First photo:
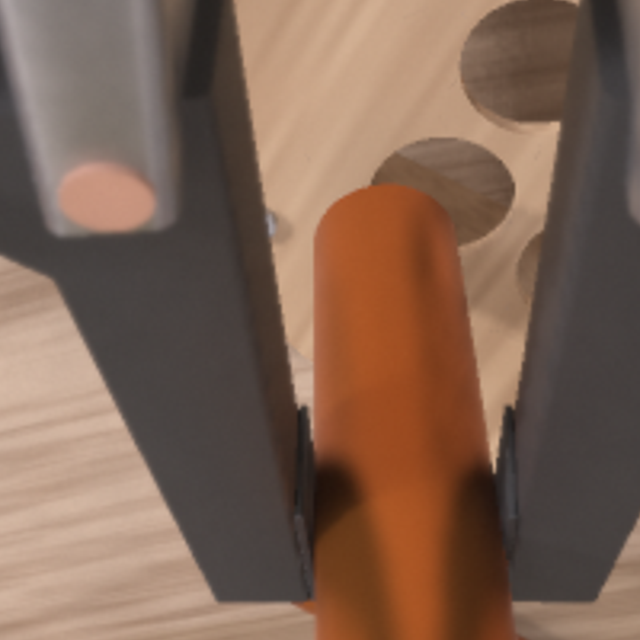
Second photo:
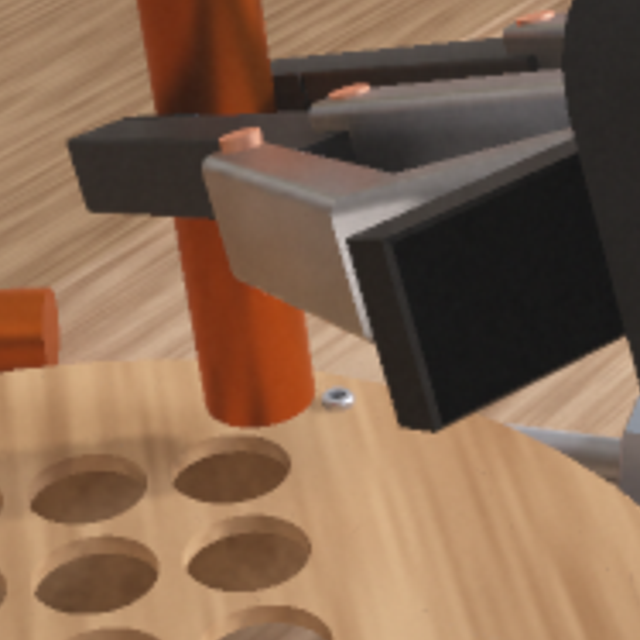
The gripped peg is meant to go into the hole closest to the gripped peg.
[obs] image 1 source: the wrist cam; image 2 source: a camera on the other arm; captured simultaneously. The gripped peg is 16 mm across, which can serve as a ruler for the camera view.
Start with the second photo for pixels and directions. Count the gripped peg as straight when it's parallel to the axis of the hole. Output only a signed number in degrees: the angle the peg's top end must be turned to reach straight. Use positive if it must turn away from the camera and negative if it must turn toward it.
2
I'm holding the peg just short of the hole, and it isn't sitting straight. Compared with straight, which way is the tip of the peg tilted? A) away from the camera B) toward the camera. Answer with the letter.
A
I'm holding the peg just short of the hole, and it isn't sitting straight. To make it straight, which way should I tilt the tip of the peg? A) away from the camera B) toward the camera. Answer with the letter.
B
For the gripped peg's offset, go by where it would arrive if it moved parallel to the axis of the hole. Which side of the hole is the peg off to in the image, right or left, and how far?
Right, 5 mm
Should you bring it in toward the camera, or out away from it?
In toward the camera
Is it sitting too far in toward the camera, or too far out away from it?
Too far out away from it
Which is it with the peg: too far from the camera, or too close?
Too far from the camera, 4 mm.
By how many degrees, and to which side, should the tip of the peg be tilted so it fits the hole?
3° to the left
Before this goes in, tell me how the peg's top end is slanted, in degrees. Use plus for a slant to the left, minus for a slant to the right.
+3°
